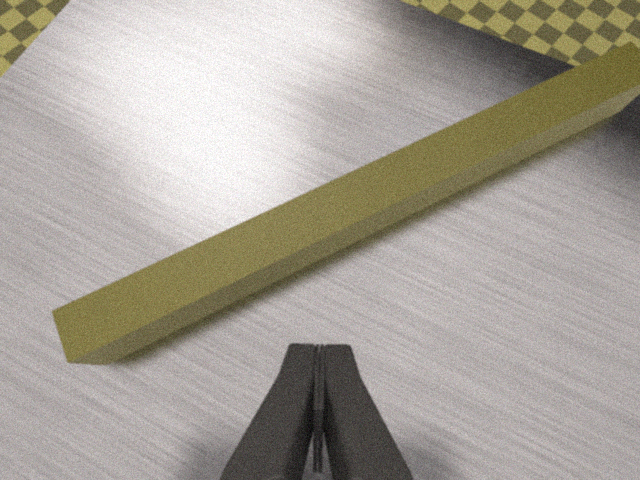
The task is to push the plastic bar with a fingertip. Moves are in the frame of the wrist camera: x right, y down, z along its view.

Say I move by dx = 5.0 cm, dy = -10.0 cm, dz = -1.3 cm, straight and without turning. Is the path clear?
Yes.
